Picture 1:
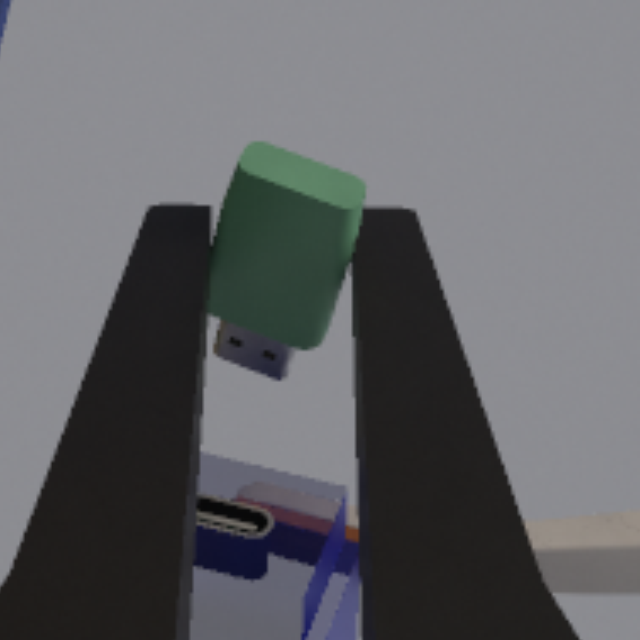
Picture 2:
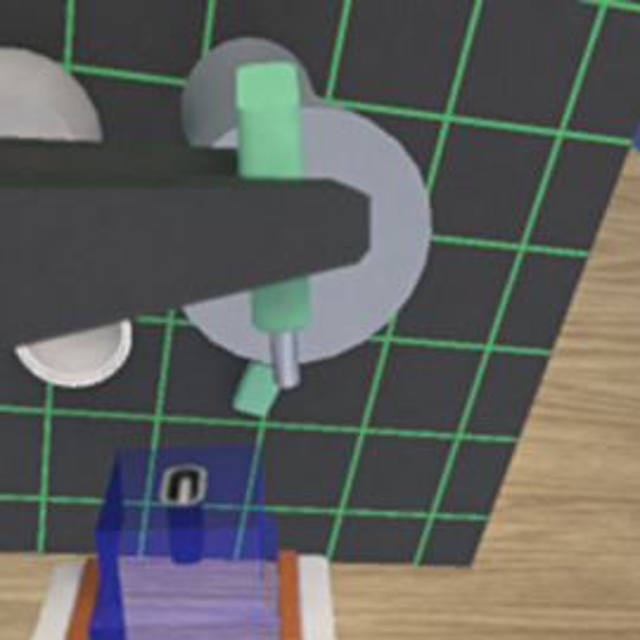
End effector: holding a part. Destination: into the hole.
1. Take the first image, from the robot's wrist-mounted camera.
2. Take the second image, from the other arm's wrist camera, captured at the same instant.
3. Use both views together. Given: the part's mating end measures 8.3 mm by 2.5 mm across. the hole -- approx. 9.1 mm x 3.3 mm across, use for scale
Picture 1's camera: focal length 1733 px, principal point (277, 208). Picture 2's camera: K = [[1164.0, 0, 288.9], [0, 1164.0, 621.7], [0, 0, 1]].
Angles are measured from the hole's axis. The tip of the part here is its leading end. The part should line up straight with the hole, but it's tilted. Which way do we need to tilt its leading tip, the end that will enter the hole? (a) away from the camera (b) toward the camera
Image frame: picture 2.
b
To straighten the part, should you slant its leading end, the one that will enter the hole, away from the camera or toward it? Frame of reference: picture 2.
toward
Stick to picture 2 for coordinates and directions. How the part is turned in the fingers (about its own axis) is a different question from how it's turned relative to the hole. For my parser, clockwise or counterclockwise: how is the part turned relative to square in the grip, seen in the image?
clockwise
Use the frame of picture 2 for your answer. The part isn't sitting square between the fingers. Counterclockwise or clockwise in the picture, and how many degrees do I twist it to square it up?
Counterclockwise, 18°
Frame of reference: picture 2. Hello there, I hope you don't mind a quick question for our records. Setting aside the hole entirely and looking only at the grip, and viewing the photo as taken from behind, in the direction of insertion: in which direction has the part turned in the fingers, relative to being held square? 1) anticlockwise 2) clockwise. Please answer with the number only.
2
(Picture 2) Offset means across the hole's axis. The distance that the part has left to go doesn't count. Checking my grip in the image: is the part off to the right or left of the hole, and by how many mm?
Right, 10.8 mm
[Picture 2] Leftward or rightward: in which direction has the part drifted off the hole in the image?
Rightward
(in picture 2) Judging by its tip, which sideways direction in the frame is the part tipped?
Right
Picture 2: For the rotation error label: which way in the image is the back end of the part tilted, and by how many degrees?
Left, 3°
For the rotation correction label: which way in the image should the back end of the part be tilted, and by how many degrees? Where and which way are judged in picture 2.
Right, 3°
